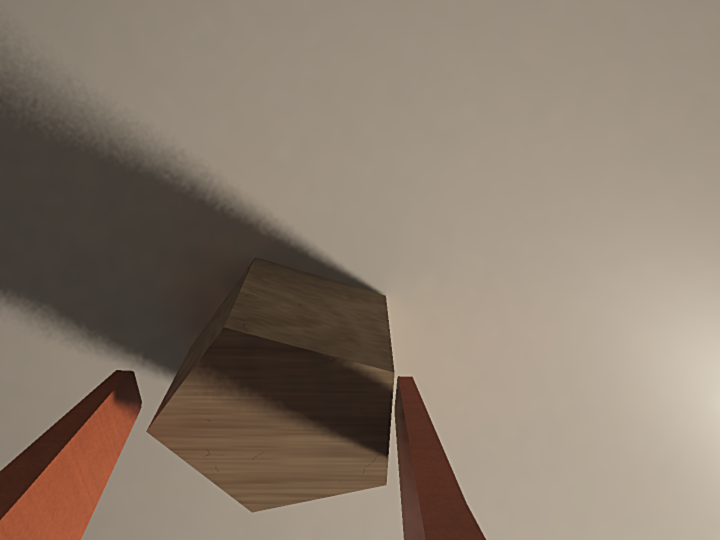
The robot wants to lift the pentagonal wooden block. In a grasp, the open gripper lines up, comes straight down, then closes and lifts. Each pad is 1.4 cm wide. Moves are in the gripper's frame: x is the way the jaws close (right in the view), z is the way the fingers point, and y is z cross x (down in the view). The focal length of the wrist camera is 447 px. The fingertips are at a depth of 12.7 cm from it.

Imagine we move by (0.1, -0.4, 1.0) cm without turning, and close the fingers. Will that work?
Yes.

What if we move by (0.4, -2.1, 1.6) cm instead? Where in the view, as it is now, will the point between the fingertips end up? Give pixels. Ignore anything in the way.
(285, 296)
